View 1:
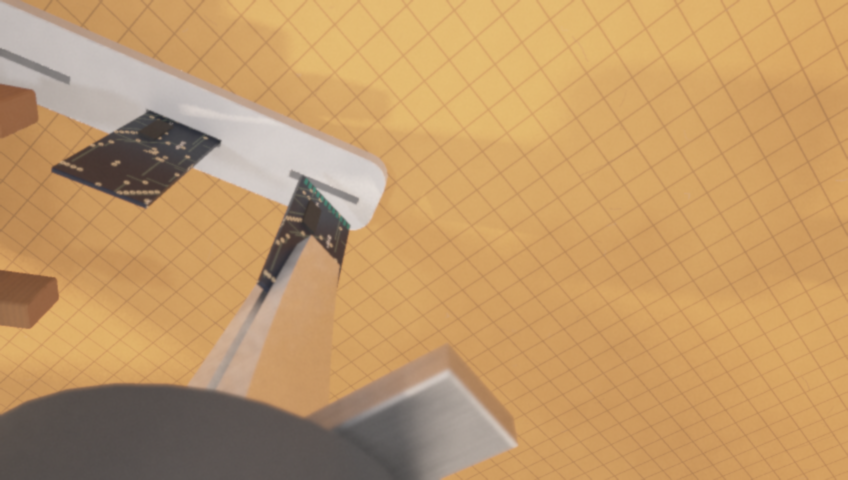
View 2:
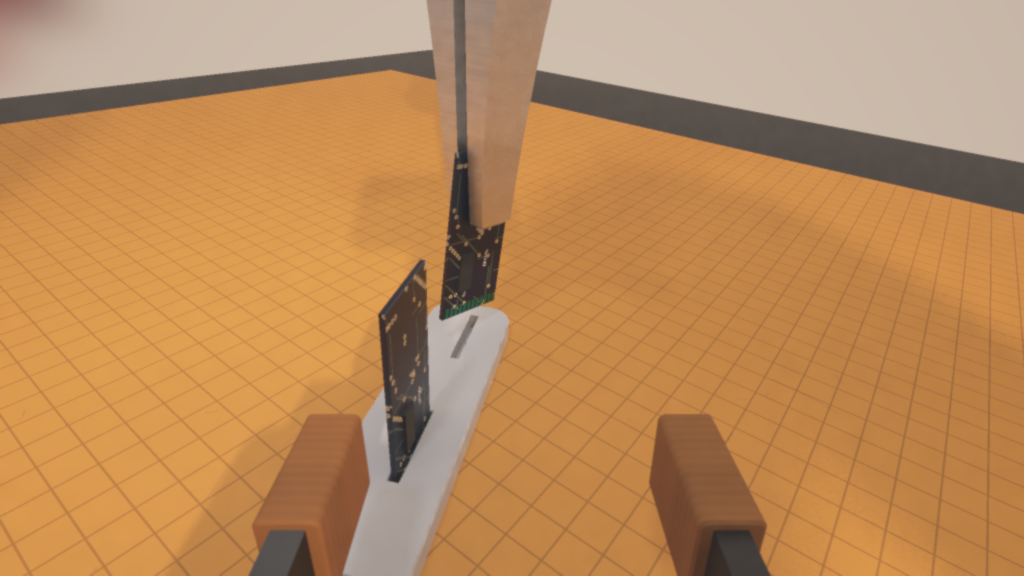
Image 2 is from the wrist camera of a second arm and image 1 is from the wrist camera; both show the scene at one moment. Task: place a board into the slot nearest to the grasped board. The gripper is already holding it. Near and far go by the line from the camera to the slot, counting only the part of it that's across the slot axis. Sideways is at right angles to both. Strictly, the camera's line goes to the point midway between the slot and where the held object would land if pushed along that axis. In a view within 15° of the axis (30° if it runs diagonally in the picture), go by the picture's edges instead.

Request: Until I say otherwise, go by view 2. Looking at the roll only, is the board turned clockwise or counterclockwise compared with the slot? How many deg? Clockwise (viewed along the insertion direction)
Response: clockwise, 31°
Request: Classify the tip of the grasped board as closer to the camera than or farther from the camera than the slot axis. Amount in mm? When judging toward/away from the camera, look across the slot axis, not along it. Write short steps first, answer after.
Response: View 2: leading end at x=467, y=309, slot at x=464, y=335
View 1: leading end at x=326, y=201, slot at x=324, y=187
Let g be the gap along the axis, d the offset away from view 2's camera, and s the offset to the right in view 2
s ≈ 0.8 mm
In view 2 it looks 8.9 mm out along the axis: 0.81 g + 0.59 d = 8.9
In view 1 it looks 2.8 mm across the axis (right is positive): 0.94 d + 0.35 s = 2.8
Solving: g = 9.0 mm, d = 2.7 mm
Final answer: farther, 2.7 mm
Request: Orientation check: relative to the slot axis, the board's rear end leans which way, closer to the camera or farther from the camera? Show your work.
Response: If it were straight, the board would be seen about 56° from end-on
It's seen about 60° from end-on
Its rear end leans 60 - 56 = 4° farther from the camera, so its leading end points closer to the camera
Final answer: farther
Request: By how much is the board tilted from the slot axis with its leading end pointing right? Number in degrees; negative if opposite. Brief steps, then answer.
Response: Leading end at x=467, y=309
30 mm back along its center line: x=477, y=230
If it were straight, that would be at x=469, y=231
The difference has a component of 8.3 px right
At about 3.1 px/mm, that's 8.3 / 3.1 = 2.7 mm
Its rear end leans asin(2.7 / 30) = 5° that way, so its leading end points left
Final answer: -5
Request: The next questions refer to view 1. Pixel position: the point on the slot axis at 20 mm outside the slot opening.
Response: x=311, y=212
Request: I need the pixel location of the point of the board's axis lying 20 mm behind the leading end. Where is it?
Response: x=316, y=233
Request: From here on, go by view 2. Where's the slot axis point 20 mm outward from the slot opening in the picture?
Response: x=465, y=286
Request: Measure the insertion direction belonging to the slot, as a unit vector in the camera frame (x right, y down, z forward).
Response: [-0.05, 0.86, 0.51]
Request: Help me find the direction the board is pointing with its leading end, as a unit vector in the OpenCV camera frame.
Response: [-0.14, 0.88, 0.45]
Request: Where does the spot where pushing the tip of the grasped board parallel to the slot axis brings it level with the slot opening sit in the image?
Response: x=467, y=330
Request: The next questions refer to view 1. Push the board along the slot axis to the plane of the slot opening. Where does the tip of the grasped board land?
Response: x=331, y=190
